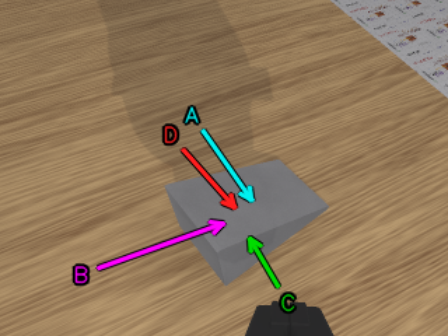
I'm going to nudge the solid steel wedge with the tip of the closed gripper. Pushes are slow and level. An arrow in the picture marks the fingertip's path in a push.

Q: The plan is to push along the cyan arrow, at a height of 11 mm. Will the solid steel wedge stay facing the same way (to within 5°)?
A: No.
